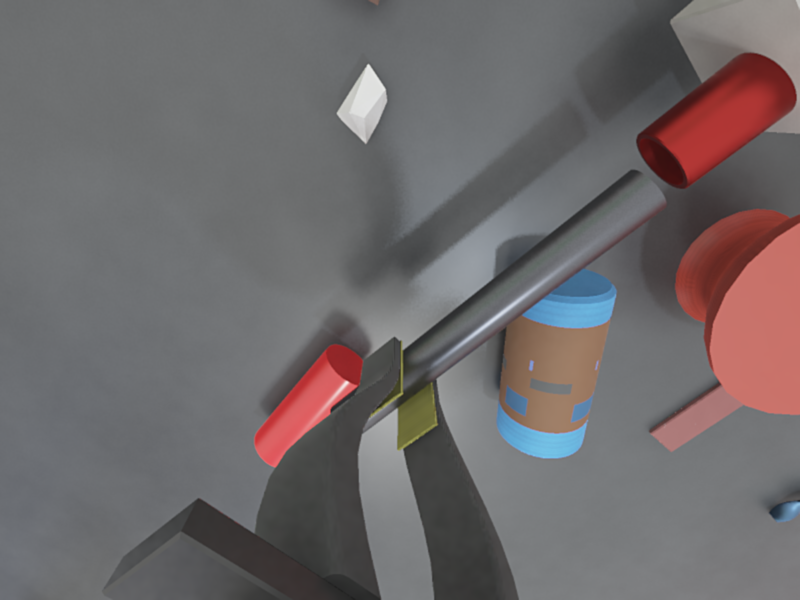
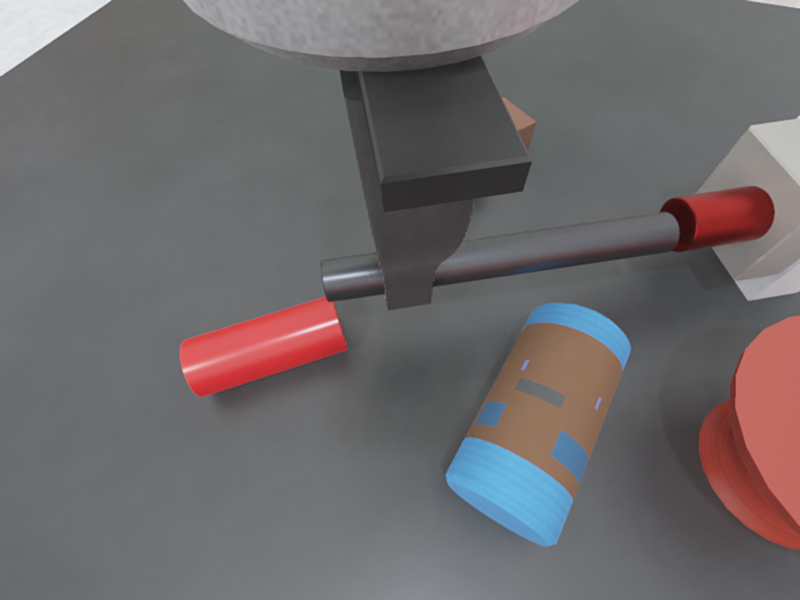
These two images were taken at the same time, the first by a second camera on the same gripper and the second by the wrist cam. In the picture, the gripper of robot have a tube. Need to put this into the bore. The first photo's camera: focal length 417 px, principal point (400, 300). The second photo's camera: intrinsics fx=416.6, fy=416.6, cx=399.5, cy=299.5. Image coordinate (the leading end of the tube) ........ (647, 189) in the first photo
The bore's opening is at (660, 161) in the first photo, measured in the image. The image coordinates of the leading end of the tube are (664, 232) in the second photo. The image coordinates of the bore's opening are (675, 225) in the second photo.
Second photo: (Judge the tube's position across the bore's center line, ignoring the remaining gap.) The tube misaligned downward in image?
Yes

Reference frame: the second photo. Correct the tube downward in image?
No

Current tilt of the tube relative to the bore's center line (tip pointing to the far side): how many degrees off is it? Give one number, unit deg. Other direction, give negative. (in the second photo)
1

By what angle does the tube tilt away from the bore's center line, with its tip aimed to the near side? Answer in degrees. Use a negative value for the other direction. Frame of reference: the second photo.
-1

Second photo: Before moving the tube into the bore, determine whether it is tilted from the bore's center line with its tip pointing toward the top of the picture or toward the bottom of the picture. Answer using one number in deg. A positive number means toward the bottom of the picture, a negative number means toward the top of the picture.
1

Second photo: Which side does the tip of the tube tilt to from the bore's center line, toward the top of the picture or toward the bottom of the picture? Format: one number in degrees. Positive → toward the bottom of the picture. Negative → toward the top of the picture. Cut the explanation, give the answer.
1

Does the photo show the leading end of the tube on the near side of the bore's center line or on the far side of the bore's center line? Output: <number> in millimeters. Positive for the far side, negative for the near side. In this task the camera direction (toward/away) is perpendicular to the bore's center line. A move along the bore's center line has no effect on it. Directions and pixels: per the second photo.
-3.6

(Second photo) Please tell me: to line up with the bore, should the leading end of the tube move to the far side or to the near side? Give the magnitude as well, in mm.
Far side, 3.6 mm
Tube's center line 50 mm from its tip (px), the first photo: (518, 287)
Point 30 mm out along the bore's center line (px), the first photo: (578, 224)
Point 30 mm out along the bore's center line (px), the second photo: (605, 236)
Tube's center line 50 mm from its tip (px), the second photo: (544, 249)
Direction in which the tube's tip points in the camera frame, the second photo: [0.99, -0.15, 0.08]
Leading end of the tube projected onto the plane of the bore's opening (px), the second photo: (682, 229)
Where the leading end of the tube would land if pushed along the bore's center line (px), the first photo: (669, 172)
